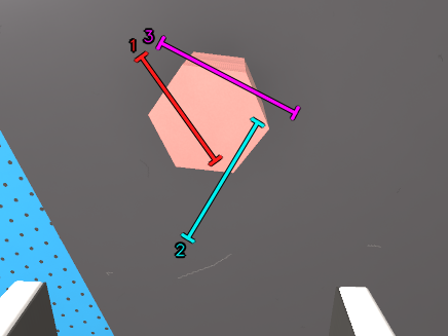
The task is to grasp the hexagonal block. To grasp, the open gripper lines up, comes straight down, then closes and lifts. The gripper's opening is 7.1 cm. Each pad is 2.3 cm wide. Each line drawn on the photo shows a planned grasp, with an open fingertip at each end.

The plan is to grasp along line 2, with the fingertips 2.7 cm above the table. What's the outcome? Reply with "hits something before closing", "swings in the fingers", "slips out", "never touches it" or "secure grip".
hits something before closing
